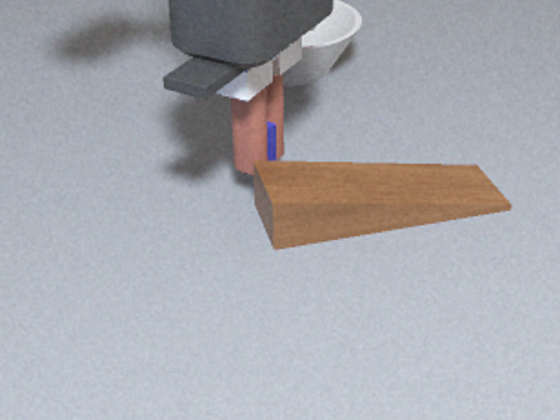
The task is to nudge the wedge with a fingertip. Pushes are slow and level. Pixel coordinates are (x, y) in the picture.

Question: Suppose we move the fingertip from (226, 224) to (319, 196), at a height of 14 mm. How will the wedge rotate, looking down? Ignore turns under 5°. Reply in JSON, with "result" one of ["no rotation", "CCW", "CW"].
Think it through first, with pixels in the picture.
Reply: In the picture, it goes mostly right.
The center of mass is at (351, 197). Projected to the push's height, it's at (352, 188).
The push's line passes through the center of mass.
Pushing right, through the center of mass, slides it with almost no turn.
Answer: {"result": "no rotation"}
